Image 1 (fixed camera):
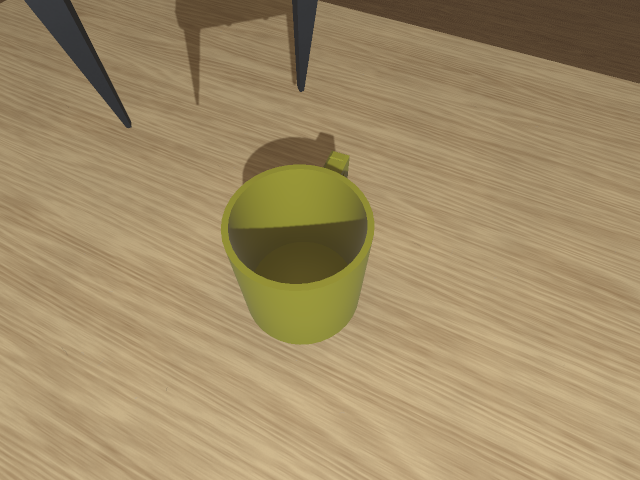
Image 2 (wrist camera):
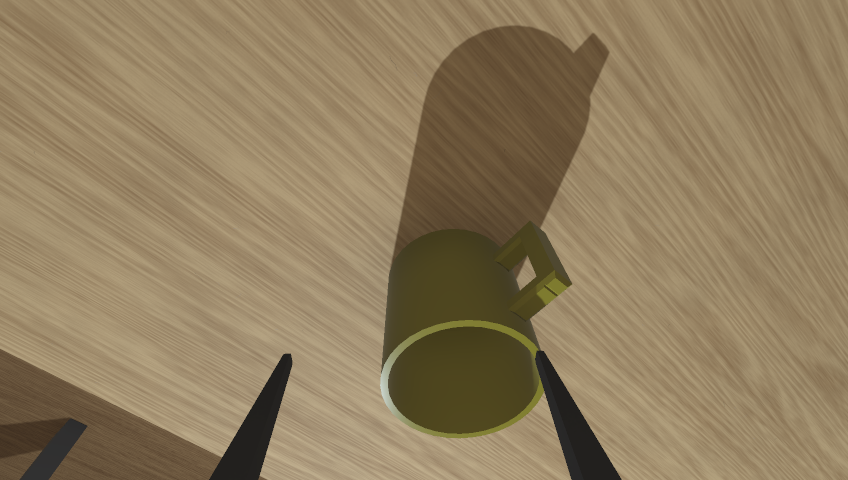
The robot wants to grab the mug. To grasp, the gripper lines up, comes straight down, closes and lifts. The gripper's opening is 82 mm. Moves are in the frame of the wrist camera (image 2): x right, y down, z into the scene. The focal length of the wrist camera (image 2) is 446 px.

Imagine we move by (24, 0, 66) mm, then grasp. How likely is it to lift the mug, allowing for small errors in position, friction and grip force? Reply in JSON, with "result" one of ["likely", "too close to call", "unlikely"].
{"result": "likely"}

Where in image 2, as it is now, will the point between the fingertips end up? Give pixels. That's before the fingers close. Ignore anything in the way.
(467, 320)

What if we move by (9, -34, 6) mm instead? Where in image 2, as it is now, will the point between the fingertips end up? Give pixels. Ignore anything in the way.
(442, 254)

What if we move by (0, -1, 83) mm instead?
(417, 312)

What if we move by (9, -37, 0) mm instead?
(441, 245)

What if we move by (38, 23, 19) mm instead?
(516, 404)
